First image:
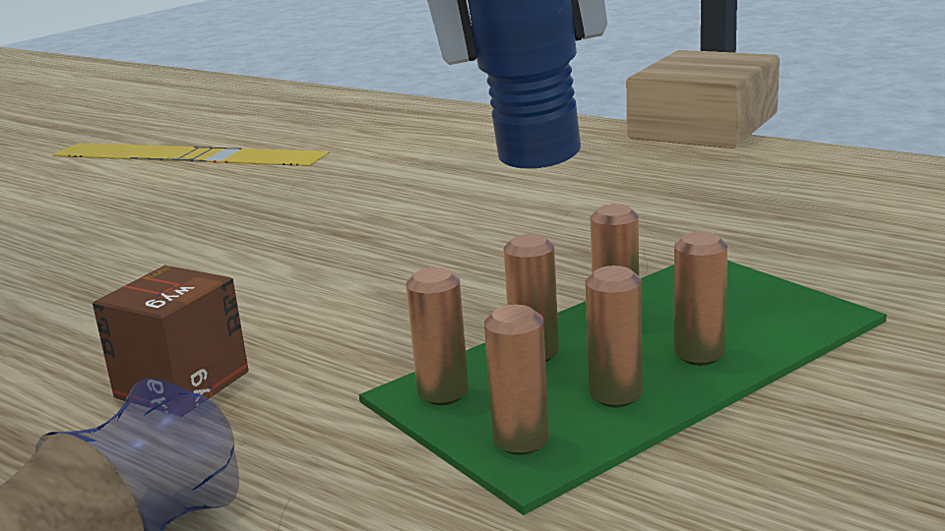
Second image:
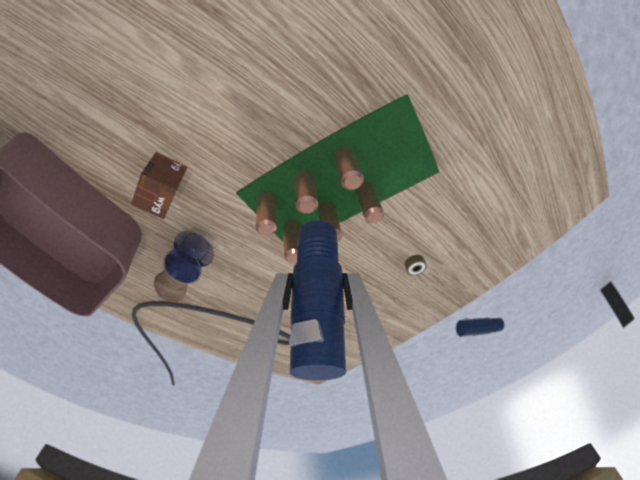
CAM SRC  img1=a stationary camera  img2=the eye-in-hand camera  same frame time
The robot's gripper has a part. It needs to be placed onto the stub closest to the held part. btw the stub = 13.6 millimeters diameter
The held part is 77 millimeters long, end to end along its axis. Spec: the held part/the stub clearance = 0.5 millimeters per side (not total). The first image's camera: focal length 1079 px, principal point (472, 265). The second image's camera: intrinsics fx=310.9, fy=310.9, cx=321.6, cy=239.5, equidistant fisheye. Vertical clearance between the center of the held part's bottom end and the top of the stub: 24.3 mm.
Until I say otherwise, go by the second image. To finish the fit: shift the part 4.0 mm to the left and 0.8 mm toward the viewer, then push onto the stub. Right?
Not yet. Swing the part's back end 6° to the right and 5° toward the viewer, pivoting on its leading end. Then make that move, and guide it straight on.
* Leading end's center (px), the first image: (539, 151)
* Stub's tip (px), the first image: (528, 240)
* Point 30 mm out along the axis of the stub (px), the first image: (522, 130)
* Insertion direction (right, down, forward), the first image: [0.07, 0.92, 0.39]
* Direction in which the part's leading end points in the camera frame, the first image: [0.15, 0.86, 0.49]
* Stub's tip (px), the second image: (307, 206)
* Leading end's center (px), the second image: (317, 233)
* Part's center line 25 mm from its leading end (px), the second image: (317, 271)
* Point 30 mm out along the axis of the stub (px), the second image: (311, 240)
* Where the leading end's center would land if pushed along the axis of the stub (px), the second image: (313, 207)
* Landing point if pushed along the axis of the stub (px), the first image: (543, 239)
